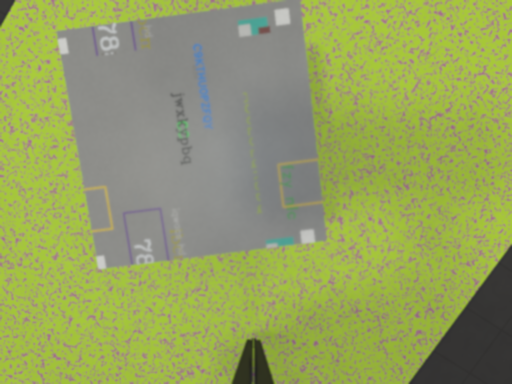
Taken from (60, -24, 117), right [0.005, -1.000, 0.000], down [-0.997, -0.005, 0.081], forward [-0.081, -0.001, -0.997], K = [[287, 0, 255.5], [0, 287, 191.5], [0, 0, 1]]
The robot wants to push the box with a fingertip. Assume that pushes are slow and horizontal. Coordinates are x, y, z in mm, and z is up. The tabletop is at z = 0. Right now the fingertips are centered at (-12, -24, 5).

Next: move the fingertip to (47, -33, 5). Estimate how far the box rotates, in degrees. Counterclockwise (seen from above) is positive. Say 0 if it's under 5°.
13

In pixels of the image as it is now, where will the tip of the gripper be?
(276, 201)

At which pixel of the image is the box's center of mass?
(207, 144)

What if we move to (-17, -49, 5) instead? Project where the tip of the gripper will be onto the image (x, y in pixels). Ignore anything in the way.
(314, 358)

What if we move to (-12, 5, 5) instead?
(181, 346)

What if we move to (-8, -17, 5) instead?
(236, 337)
